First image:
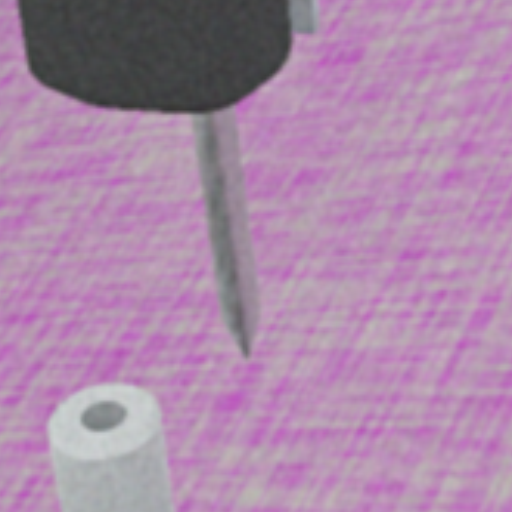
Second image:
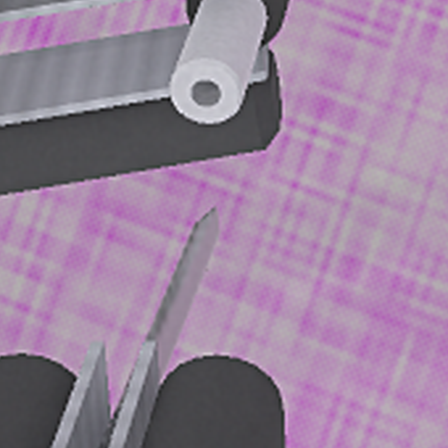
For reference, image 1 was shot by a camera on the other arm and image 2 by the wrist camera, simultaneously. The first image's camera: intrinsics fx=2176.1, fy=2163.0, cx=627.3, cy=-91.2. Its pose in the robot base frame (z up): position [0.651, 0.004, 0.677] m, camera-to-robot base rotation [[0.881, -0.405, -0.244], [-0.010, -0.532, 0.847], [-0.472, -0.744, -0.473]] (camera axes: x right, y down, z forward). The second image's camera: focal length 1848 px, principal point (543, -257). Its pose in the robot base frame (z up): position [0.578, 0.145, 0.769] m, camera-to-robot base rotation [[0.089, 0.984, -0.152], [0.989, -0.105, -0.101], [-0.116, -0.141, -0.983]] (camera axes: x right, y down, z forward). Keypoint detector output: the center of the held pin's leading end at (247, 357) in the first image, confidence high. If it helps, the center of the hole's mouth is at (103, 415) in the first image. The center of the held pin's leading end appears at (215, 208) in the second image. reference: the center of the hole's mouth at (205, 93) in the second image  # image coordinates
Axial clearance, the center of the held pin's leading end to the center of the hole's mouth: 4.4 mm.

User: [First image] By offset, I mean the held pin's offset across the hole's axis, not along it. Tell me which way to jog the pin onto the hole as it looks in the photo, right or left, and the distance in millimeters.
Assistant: Left, 8 millimeters

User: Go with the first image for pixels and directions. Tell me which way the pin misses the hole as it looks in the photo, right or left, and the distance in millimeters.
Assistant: Right, 8 millimeters

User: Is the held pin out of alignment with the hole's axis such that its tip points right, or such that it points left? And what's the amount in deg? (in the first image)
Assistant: 1° right

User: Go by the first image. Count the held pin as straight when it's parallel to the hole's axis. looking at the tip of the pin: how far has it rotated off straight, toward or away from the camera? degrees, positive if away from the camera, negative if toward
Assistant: +3°

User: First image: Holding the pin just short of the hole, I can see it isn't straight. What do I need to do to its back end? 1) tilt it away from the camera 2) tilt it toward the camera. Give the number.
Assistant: 1

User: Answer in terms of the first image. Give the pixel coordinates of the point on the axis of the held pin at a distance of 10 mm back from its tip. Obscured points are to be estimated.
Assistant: (228, 225)

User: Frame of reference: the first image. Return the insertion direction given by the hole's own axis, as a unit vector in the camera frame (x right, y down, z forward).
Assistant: [0.00, 0.87, 0.48]

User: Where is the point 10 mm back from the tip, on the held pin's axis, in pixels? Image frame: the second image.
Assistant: (186, 278)

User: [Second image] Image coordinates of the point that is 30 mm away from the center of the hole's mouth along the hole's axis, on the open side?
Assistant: (131, 307)

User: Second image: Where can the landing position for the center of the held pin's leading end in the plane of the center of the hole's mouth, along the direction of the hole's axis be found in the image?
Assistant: (224, 179)

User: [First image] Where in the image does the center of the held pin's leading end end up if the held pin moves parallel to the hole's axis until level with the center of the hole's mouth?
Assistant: (253, 415)
